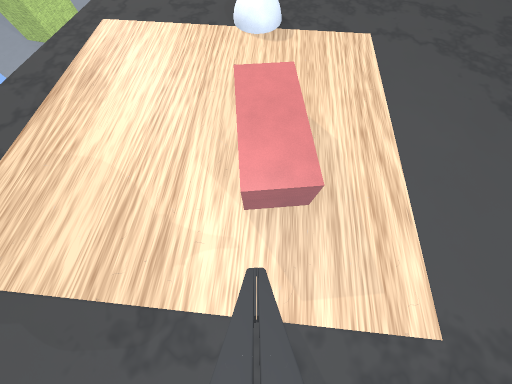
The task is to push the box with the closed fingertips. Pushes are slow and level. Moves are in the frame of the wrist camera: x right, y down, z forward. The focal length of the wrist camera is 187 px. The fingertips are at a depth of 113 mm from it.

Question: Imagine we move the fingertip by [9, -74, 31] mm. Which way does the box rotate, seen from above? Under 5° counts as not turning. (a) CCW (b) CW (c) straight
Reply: c

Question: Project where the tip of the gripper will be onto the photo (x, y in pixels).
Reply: [267, 158]

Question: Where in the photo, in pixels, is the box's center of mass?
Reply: [270, 132]
